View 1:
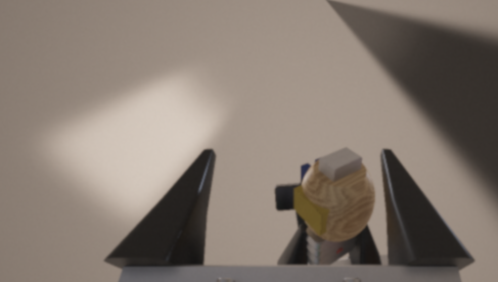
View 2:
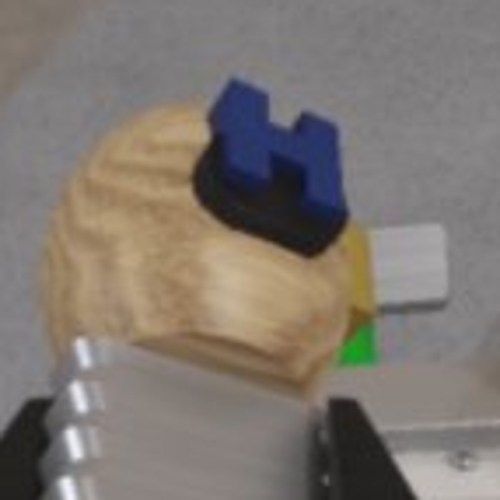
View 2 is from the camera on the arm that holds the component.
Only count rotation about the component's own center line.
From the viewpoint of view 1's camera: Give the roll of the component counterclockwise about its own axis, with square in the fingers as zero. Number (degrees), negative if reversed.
29
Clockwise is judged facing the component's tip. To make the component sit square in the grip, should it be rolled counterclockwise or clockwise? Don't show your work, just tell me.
Clockwise
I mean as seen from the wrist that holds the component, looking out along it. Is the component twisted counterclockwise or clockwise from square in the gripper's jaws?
Clockwise
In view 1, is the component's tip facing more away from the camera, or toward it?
Toward
